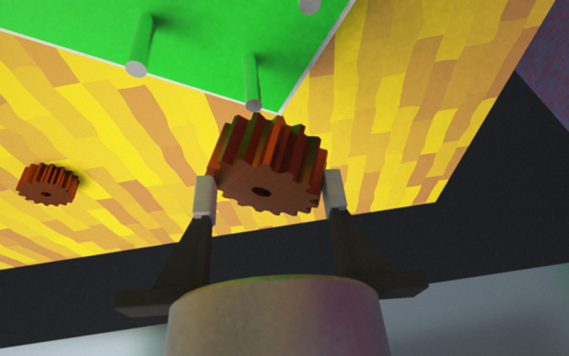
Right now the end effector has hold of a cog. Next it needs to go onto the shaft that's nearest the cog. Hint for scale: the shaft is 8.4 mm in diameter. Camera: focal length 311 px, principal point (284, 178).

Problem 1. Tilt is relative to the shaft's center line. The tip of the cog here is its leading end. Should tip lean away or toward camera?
away
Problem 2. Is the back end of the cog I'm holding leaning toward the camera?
No.
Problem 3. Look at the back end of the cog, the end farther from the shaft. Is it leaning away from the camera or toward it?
Away
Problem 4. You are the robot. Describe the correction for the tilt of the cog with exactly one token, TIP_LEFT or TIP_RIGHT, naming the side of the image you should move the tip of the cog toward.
TIP_LEFT
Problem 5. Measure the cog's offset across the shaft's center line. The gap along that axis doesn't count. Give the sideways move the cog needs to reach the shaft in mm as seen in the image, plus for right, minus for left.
-7.2 mm
